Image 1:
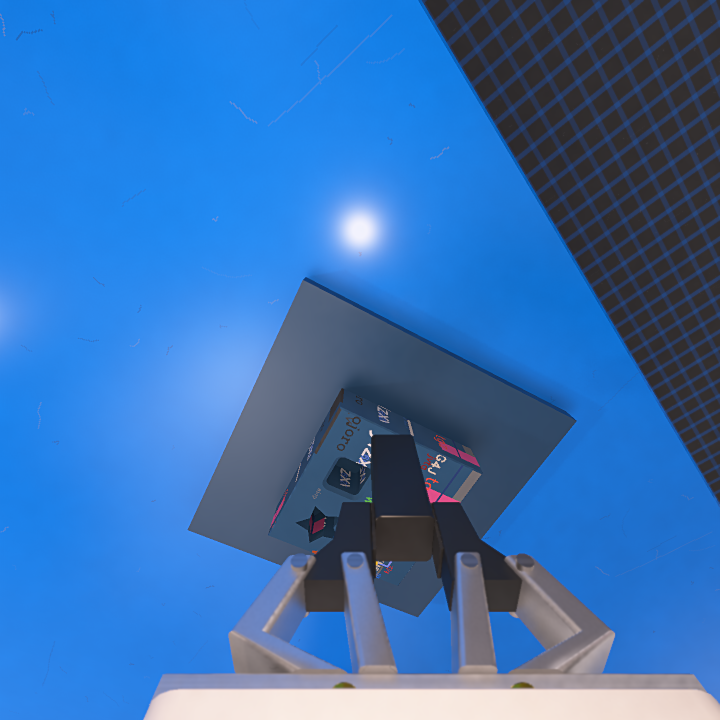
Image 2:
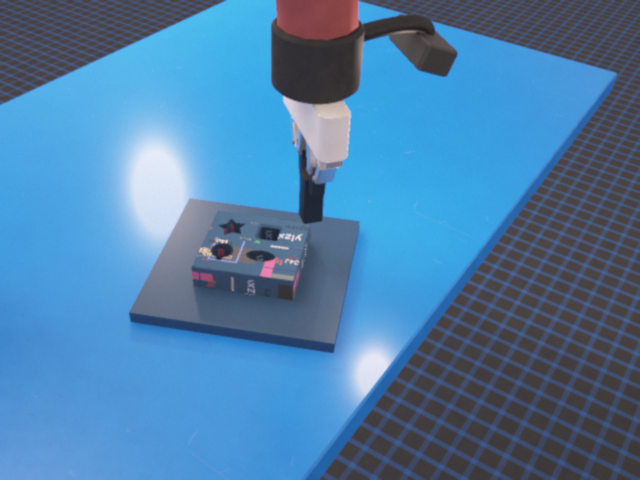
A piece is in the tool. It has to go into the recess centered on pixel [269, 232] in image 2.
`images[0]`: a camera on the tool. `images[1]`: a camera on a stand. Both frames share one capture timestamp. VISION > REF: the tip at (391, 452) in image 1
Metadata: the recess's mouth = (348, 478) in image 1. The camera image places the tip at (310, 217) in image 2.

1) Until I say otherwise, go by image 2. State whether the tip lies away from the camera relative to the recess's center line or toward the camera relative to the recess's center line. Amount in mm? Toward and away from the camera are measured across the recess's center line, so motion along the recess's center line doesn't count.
9.3 mm toward
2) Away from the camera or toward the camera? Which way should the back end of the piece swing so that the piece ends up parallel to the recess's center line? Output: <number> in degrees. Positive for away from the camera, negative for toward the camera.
0
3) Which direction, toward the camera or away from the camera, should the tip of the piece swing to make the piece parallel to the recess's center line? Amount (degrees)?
0°
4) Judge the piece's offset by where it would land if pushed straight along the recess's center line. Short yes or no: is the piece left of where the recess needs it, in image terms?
No
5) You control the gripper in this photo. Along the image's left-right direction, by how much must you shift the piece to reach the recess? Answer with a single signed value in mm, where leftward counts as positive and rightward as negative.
+38.5 mm
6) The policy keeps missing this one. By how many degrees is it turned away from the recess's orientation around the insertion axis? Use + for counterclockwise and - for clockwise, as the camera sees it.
27°
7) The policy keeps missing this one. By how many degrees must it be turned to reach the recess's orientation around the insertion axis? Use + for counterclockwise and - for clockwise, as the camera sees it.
-27°
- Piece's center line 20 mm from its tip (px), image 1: (395, 482)
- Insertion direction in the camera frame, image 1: [0.00, -0.33, 0.94]
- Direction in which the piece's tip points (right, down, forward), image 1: [0.00, -0.33, 0.94]
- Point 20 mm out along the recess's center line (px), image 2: (268, 215)
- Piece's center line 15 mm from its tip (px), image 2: (311, 203)
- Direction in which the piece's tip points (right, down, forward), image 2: [-0.04, 0.78, 0.63]
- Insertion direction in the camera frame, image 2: [-0.04, 0.78, 0.63]
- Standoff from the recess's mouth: 26.5 mm
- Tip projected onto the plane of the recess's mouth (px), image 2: (309, 239)
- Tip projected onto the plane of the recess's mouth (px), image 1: (387, 422)
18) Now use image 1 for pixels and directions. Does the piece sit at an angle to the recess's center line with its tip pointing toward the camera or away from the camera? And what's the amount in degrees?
0°
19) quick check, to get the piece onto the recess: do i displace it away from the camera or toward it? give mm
away from the camera, 33.4 mm
